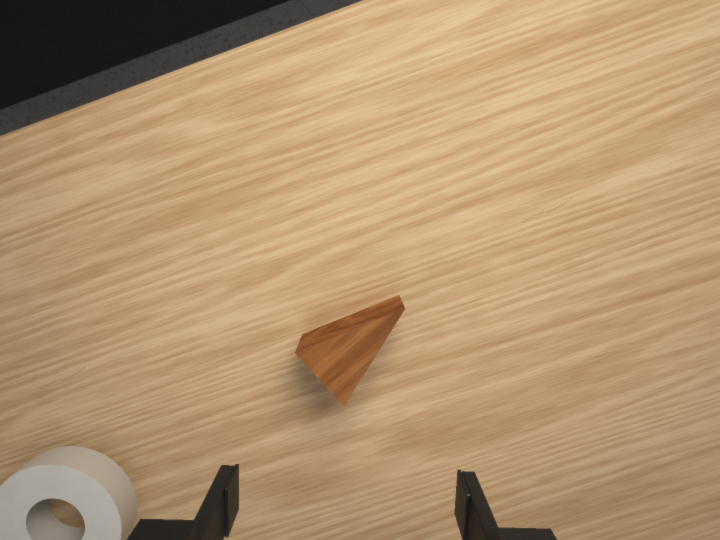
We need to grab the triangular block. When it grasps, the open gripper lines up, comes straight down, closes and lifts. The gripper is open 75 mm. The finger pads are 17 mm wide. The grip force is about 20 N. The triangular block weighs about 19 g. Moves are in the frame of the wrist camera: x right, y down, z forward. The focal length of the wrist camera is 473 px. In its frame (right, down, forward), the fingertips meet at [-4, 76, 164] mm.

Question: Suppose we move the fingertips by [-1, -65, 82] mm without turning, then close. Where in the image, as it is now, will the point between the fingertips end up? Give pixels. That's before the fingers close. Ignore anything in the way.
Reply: [350, 290]

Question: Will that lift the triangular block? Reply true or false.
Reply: true

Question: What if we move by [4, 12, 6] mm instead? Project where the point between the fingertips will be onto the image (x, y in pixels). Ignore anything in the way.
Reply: [358, 515]

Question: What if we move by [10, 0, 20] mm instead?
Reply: [374, 465]

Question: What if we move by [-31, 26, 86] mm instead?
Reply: [293, 463]

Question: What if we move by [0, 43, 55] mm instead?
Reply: [350, 526]

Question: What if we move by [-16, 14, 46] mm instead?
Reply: [315, 472]

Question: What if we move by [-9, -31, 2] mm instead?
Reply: [322, 397]

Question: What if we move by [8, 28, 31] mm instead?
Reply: [369, 520]
